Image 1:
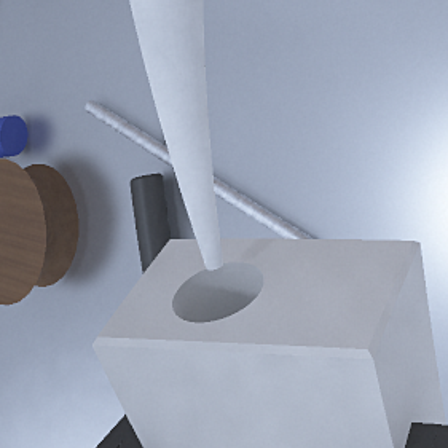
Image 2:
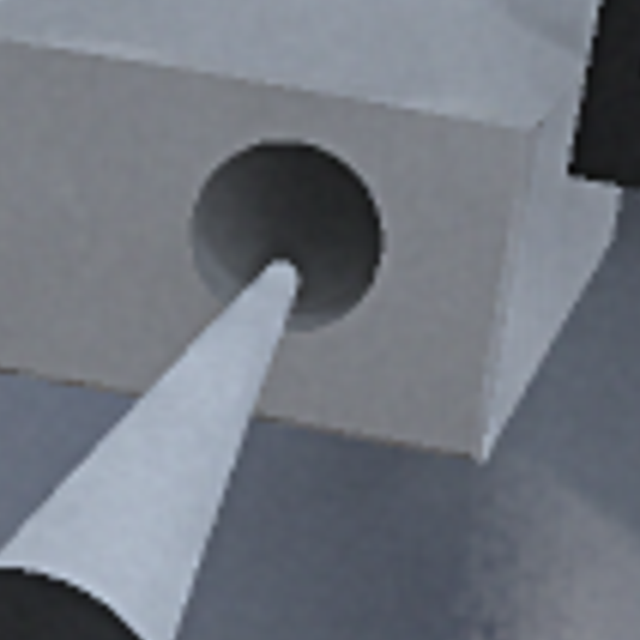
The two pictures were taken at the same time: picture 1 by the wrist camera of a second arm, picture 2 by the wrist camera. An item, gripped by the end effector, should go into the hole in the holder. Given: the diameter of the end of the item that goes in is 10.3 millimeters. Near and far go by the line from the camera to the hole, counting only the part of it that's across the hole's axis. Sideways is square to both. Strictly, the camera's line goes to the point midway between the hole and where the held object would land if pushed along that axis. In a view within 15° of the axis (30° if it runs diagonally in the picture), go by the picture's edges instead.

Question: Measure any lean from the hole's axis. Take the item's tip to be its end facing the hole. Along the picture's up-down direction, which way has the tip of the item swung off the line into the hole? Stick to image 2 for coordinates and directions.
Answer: Upward
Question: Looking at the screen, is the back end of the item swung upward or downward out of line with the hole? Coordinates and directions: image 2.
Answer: downward
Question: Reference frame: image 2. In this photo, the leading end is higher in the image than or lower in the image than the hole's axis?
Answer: lower
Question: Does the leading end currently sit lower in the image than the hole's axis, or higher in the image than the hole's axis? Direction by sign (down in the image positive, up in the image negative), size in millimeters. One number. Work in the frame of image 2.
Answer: 2
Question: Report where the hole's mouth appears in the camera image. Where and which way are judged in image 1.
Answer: (217, 290)
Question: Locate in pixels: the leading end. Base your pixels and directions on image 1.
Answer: (214, 265)
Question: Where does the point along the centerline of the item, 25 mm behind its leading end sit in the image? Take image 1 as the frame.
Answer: (173, 46)
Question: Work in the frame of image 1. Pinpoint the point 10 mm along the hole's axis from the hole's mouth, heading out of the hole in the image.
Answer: (194, 214)
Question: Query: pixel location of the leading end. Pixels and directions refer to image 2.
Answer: (281, 279)
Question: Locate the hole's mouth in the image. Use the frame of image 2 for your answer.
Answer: (285, 237)
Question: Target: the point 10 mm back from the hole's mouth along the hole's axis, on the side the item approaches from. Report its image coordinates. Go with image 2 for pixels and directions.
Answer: (239, 284)
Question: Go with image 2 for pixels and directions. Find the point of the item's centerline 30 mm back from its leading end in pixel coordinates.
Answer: (127, 529)
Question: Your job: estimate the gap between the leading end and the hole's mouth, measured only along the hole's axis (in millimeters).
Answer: 2 mm
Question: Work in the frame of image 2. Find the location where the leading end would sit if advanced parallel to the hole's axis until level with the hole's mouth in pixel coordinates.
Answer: (290, 268)
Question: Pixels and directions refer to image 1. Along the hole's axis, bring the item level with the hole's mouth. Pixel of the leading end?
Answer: (219, 281)
